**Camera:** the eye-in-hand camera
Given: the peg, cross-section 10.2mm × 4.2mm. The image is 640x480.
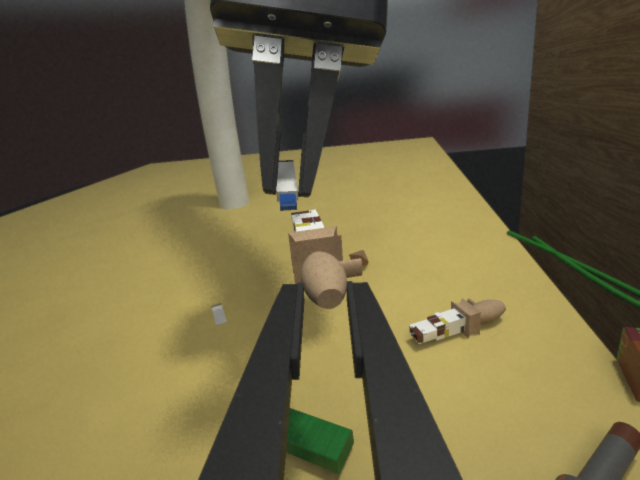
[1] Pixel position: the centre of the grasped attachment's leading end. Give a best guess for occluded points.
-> [304, 217]
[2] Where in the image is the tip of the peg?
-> [288, 207]
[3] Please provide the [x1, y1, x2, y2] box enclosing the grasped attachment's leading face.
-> [290, 209, 317, 226]
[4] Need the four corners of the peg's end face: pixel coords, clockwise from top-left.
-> [281, 206], [295, 205], [295, 209], [281, 209]
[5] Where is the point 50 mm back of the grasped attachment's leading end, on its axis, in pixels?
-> [317, 257]
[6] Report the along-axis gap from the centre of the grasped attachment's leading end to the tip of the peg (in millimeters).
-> 7.9 mm
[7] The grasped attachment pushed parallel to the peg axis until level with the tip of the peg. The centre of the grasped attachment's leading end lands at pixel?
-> [303, 212]
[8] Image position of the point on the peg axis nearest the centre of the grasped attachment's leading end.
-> [289, 212]
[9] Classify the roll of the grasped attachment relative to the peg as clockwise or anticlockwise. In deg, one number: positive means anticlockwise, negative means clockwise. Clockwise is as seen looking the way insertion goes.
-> 3
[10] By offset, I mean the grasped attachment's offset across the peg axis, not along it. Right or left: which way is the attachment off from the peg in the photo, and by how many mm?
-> Right, 8.4 mm
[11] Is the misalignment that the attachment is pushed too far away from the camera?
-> Yes
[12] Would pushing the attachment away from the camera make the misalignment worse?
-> Yes
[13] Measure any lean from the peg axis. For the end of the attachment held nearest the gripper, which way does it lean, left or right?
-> right
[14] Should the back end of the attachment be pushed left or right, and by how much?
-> Left, 3°
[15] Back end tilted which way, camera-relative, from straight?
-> Toward the camera.
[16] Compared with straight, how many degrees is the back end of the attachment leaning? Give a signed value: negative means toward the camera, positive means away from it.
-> -2°
